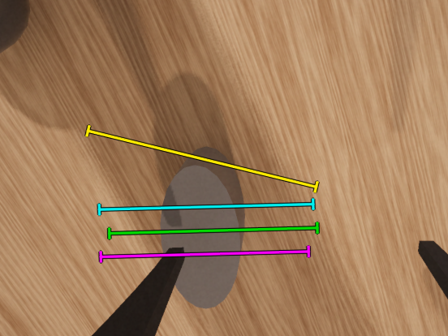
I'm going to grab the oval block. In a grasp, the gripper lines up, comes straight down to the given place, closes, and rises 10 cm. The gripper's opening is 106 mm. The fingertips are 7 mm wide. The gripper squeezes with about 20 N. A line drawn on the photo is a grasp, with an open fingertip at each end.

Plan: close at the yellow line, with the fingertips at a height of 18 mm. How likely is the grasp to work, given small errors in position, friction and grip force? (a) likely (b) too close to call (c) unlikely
c
